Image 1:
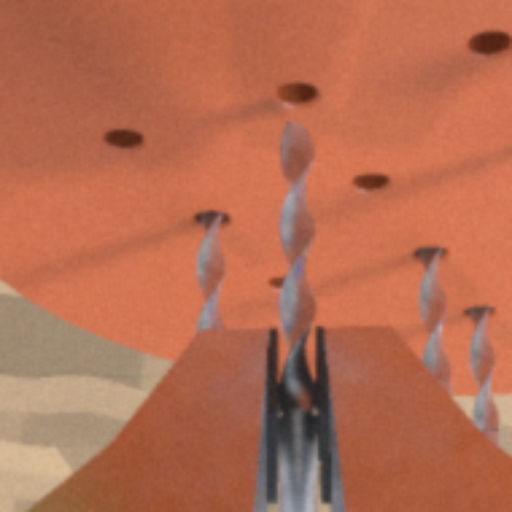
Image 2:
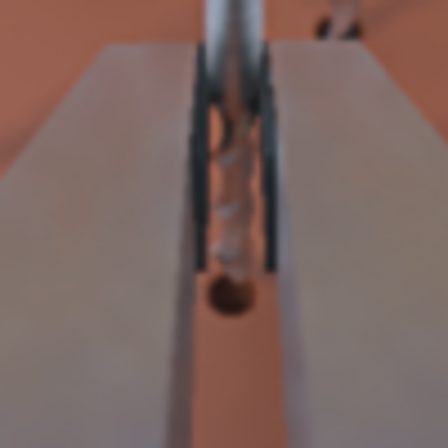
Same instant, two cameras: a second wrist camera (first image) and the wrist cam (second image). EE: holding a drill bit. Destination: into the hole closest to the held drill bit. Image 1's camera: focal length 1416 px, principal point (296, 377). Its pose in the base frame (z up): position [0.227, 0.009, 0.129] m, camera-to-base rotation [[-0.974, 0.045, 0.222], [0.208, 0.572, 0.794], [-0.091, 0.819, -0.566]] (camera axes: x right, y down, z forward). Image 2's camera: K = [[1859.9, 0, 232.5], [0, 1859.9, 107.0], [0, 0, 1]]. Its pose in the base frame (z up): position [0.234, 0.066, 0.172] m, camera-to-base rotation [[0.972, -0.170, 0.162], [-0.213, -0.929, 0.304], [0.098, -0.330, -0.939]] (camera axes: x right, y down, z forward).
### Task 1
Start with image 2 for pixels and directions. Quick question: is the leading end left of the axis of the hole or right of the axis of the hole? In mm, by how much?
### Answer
0 mm
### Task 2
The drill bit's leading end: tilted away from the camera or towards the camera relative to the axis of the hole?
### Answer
Away
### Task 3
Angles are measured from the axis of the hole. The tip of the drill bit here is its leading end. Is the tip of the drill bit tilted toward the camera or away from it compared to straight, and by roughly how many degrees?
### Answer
Away from the camera, 5°
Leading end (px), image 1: (297, 130)
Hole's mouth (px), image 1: (296, 96)
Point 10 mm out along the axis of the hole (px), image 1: (298, 195)
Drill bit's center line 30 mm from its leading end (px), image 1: (298, 439)
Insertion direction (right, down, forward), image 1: [-0.02, -0.93, 0.36]
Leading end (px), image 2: (231, 264)
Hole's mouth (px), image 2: (232, 292)
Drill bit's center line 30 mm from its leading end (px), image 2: (233, 69)
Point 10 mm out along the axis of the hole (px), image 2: (230, 226)
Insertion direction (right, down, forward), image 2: [0.01, 0.54, 0.84]
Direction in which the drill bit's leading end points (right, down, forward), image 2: [-0.01, 0.46, 0.89]
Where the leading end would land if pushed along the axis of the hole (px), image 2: (231, 284)
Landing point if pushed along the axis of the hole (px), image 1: (297, 100)
